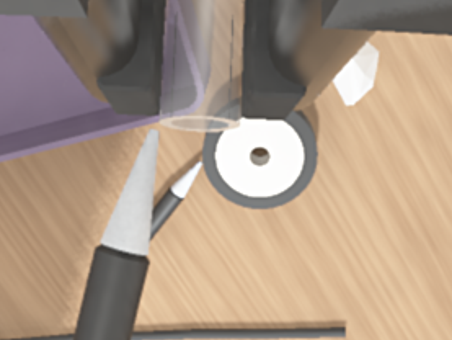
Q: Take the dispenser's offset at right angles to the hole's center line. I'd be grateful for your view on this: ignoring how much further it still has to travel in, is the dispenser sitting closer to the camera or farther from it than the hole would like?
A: closer
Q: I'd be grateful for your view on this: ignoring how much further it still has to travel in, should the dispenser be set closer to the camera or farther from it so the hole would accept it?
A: farther
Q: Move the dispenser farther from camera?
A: Yes
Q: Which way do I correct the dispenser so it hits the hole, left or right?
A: right
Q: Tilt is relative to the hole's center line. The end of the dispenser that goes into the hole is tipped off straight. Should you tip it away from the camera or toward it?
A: away
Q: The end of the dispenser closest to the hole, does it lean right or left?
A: It leans right.
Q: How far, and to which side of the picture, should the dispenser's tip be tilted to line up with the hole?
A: 12° to the left
